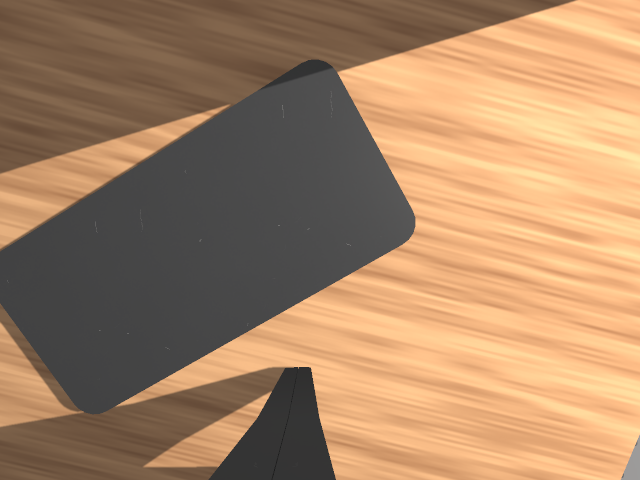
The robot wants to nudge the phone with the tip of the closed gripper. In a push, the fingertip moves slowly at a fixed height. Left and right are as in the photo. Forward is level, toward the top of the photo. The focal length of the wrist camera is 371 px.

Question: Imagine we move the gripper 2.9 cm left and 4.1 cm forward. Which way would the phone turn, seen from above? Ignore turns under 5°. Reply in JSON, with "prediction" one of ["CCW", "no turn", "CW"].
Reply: {"prediction": "no turn"}

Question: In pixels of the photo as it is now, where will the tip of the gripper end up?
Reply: (213, 260)
